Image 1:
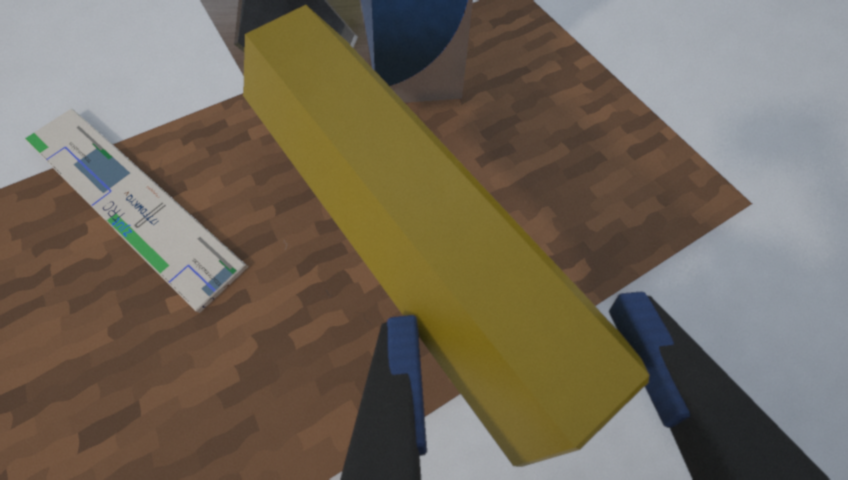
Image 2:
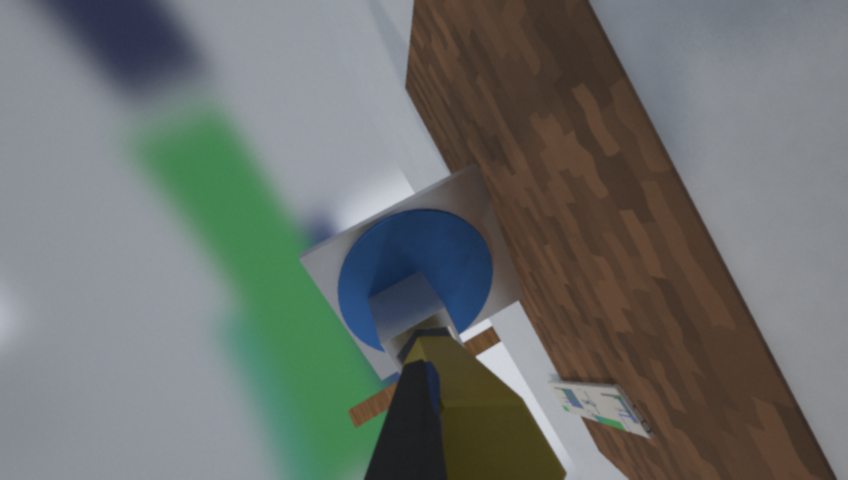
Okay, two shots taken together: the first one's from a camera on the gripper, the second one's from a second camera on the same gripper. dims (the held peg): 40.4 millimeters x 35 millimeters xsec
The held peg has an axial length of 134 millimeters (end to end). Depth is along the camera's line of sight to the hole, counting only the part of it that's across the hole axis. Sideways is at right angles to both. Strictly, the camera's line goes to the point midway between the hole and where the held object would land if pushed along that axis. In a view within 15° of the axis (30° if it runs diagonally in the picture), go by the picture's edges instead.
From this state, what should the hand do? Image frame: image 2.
Swing the held peg's rear end 32° away from the viewer, pivoting on its tip. Then push it straight in.

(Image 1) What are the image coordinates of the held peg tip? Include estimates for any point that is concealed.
x=294, y=65

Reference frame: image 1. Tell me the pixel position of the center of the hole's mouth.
x=296, y=40

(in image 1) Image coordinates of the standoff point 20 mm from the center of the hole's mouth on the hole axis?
x=293, y=81

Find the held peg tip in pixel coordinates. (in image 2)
x=435, y=366

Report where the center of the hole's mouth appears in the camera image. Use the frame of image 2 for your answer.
x=429, y=353

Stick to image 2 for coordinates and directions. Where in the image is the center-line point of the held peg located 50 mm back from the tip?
x=444, y=387

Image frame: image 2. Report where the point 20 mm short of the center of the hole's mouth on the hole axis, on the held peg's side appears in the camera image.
x=439, y=374

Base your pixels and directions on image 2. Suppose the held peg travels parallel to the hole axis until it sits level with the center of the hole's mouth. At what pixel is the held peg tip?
x=428, y=353

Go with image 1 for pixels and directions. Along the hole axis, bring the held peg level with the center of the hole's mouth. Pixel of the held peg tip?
x=296, y=39
